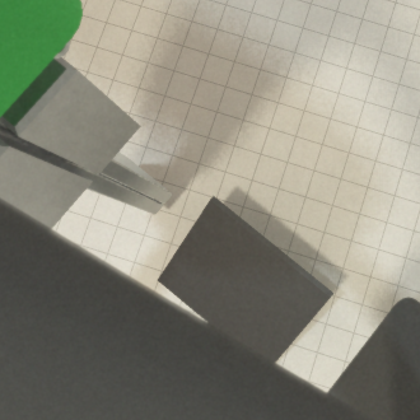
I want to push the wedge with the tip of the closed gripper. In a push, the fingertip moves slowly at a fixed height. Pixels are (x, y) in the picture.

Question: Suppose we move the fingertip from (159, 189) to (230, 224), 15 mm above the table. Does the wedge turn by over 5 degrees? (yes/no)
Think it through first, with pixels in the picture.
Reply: In the picture, it goes mostly right.
The center of mass is at (250, 275).
The push's line passes above the center of mass.
Pushing right, above the center of mass, turns it clockwise.
Answer: yes
